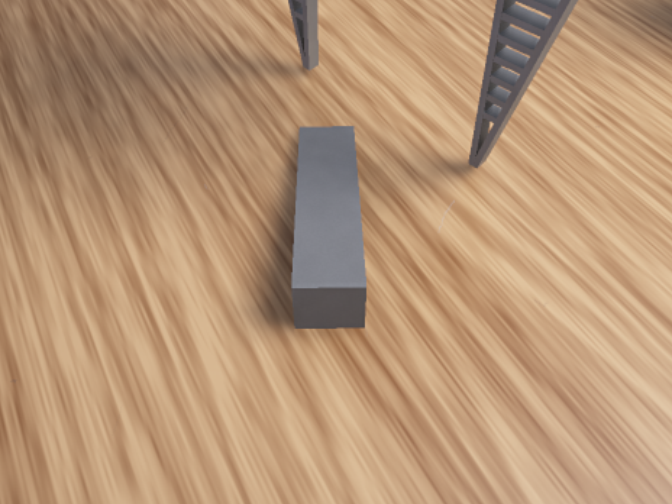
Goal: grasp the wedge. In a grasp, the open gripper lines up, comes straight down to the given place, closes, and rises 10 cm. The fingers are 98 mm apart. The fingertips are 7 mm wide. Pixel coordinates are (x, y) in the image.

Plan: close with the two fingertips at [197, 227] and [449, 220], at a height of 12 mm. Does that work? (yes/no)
yes
